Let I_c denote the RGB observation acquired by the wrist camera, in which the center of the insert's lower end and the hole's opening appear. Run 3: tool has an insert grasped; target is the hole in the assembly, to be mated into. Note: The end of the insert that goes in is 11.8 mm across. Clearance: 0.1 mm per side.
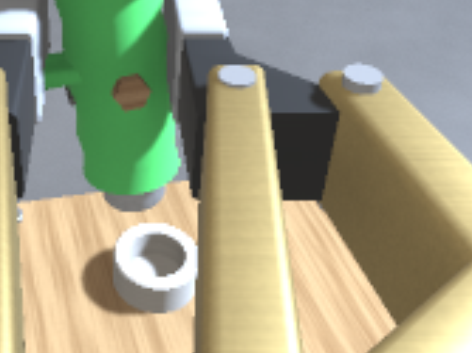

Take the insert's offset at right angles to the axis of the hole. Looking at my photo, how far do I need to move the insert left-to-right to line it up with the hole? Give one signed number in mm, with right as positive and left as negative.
+5.2 mm
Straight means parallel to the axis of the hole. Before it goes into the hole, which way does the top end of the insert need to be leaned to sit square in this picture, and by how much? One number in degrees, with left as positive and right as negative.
-8°
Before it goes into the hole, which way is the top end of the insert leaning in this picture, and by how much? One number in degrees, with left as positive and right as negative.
8°
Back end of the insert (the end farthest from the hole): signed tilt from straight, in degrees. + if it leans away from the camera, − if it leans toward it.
4°
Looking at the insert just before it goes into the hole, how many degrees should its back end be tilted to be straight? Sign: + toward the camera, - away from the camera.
+4°
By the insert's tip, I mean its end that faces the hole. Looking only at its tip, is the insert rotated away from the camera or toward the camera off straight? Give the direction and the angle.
Toward the camera, 4°
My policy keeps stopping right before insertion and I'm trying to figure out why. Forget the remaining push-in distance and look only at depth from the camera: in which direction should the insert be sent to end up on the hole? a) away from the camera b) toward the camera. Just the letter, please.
a
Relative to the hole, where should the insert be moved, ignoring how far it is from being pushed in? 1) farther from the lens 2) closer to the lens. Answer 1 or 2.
1
